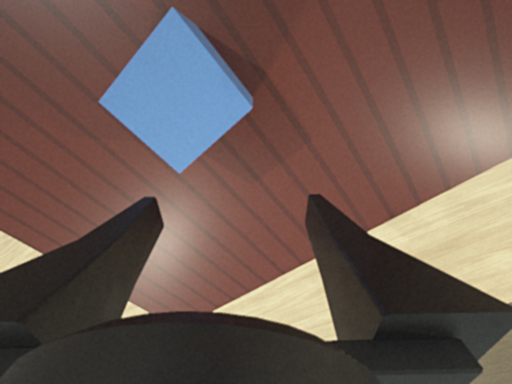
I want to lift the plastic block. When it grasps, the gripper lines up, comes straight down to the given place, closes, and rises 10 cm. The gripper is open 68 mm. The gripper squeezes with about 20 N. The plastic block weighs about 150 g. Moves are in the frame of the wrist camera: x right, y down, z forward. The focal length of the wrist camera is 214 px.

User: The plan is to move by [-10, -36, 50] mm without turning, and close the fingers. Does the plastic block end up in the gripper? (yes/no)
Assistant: no

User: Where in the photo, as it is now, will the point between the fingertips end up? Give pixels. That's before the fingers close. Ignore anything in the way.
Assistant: [226, 152]

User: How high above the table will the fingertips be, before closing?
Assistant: 30 mm
